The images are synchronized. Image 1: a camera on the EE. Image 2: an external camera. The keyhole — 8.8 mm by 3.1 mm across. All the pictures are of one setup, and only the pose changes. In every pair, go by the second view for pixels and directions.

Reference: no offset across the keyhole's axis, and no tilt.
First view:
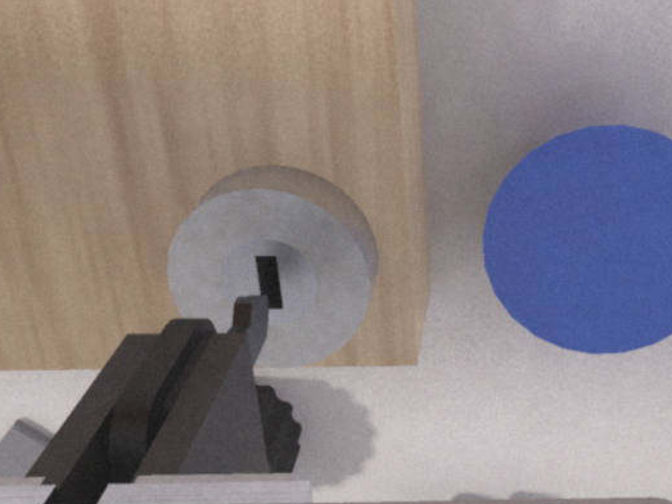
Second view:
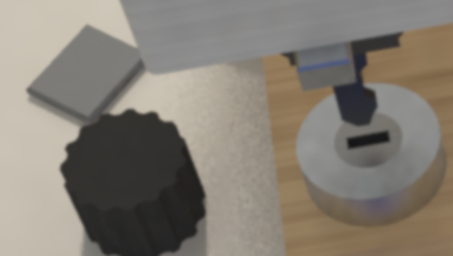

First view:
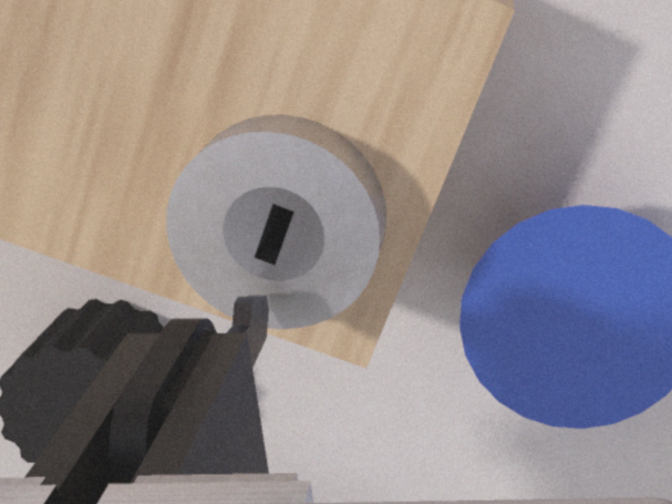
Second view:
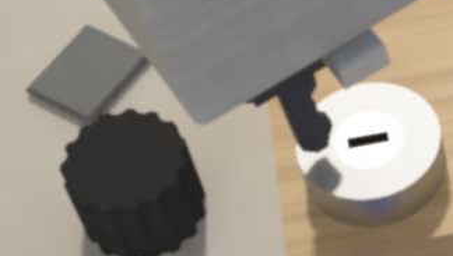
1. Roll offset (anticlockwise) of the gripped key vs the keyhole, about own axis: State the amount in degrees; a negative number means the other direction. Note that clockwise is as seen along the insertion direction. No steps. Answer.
+24
